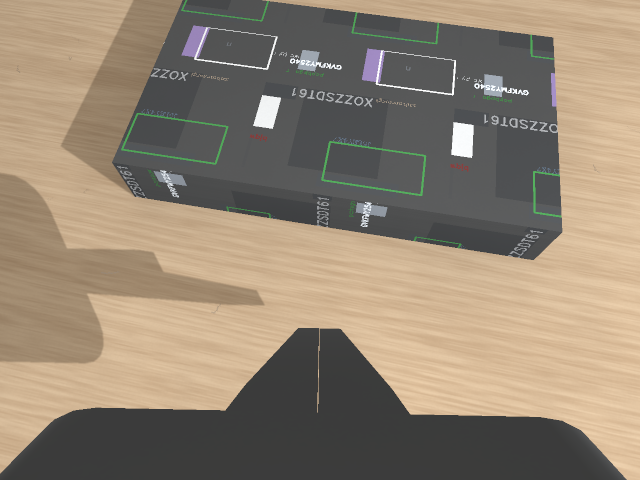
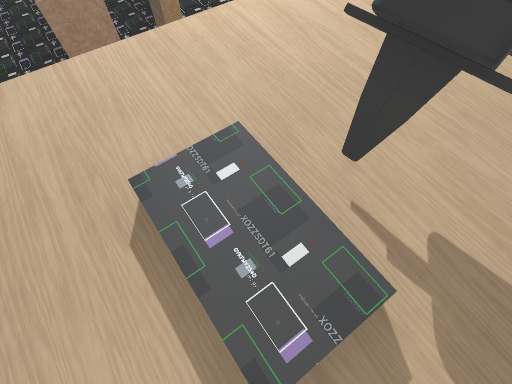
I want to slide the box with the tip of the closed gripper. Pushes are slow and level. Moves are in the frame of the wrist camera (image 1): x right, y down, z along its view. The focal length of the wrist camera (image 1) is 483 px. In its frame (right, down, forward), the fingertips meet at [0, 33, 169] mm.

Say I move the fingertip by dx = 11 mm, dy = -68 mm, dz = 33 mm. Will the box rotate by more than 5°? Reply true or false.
false

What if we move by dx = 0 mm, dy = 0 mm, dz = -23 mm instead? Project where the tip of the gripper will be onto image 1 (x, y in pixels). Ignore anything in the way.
[319, 347]

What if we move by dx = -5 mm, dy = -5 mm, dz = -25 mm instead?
[302, 331]
